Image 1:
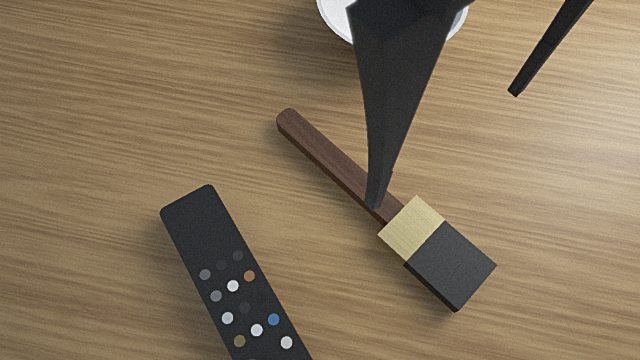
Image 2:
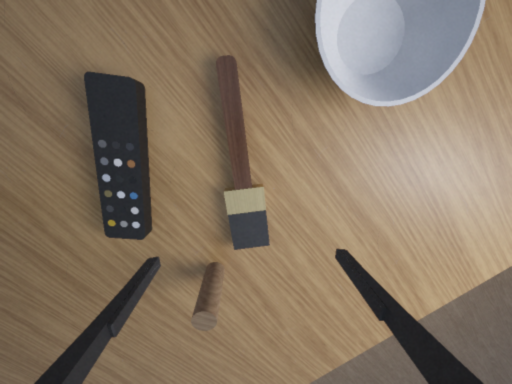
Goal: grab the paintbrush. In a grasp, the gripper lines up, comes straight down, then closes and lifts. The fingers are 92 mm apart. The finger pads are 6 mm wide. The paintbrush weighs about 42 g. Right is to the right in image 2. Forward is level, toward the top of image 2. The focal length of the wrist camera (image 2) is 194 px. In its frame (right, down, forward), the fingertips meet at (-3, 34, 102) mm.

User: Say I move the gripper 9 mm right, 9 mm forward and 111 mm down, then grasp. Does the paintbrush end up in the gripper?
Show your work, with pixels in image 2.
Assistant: Open fingertips: (212, 185) and (298, 183)
Their height above the table: 7 mm
Way in: clear.
The fingers overlap it by 6 mm from their tips.
Width at the pads: 30 mm
Once gripped, the pads press on it about 5° from head-on.
Weight: about 42 g
Center of mass: (243, 182), 6 mm horizontally from the middle of where it's gripped
The pads can hold that.
Answer: Yes.
